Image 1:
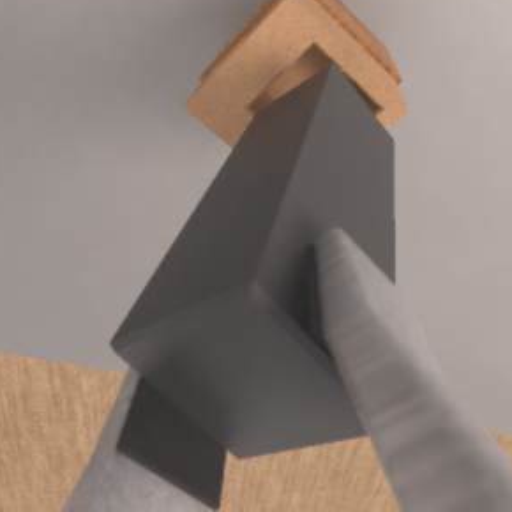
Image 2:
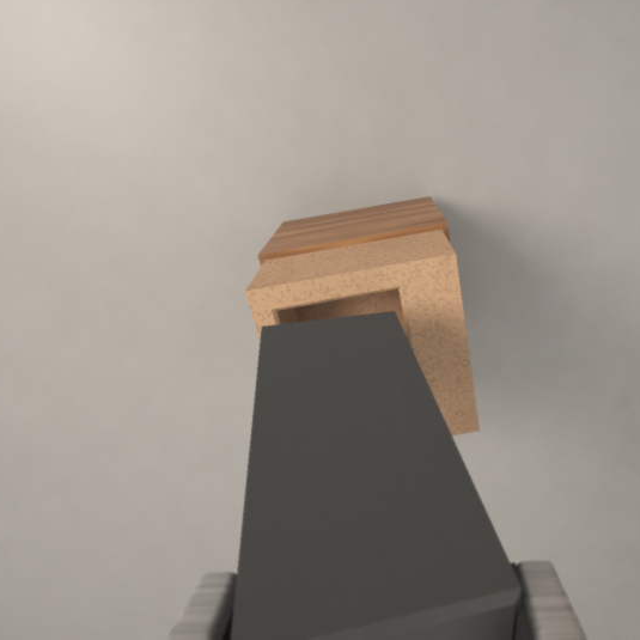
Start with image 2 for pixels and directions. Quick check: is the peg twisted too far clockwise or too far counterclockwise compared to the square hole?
clockwise
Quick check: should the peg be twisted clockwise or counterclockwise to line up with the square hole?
counterclockwise
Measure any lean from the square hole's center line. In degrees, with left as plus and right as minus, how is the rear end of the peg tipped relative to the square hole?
-8.6°
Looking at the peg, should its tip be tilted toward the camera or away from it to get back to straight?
away
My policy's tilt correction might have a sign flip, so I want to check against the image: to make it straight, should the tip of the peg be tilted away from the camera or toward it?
The tip should be tilted away from the camera.
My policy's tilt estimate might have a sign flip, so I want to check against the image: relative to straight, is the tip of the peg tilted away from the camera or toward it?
The tip is tilted toward the camera.
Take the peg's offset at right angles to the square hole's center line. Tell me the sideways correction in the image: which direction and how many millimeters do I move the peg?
Right, 4 mm
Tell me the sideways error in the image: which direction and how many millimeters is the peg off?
Left, 4 mm
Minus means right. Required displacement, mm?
-4 mm
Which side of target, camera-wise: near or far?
Near.
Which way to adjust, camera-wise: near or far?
Far.
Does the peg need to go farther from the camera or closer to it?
Farther from the camera, by 1 mm.
